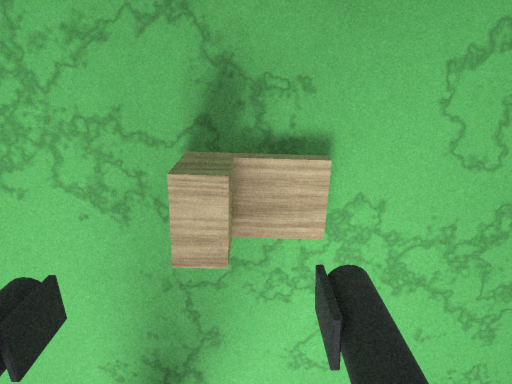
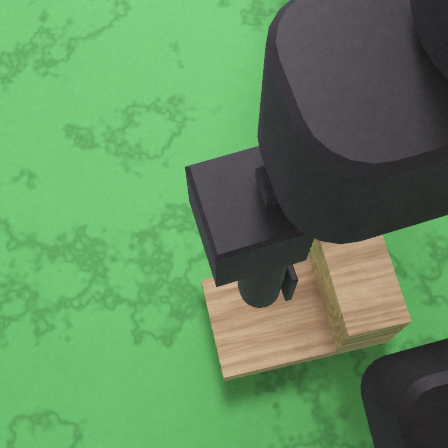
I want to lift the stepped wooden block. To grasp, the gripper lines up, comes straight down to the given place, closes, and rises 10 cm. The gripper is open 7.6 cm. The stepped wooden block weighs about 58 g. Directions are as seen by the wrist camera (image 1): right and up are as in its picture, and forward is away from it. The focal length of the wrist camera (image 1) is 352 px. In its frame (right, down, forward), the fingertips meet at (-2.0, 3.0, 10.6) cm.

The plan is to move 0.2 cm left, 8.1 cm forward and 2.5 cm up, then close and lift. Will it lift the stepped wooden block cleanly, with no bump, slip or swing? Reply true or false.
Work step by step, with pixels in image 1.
Open fingertips: (143, 204) and (285, 198)
Their height above the table: 2.8 cm
Way in: clear.
The fingers overlap it by 2.0 cm from their tips.
Width at the pads: 2.8 cm
Once gripped, the pads press on it head-on.
Weight: about 58 g
Center of mass: (230, 202), 1.4 cm horizontally from the middle of where it's gripped
The pads can hold that.
Answer: true
